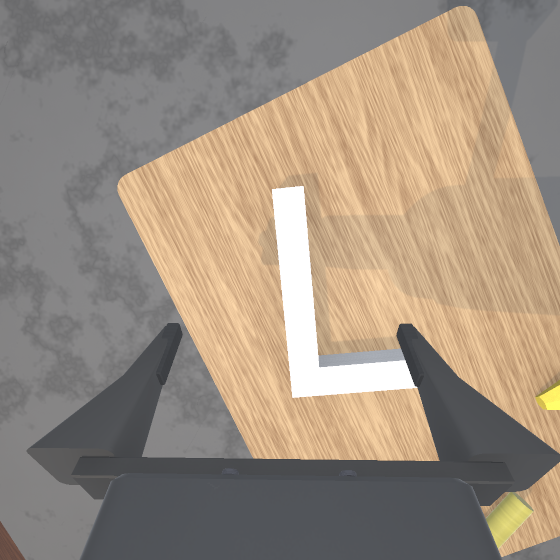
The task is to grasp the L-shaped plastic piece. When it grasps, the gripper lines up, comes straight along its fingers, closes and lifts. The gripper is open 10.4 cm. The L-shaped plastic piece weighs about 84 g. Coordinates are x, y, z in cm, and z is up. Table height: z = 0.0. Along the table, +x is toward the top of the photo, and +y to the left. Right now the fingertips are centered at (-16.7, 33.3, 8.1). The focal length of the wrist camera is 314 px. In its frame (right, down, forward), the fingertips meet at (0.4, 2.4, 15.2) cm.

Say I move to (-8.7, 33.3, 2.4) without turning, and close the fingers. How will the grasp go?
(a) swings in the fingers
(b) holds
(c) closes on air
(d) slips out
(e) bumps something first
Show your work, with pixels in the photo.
Open fingertips: (206, 181) and (372, 179)
Their height above the table: 2.4 cm
Way in: clear.
Between the pads: nothing. They close 0.2 cm to the side of it.
Answer: c
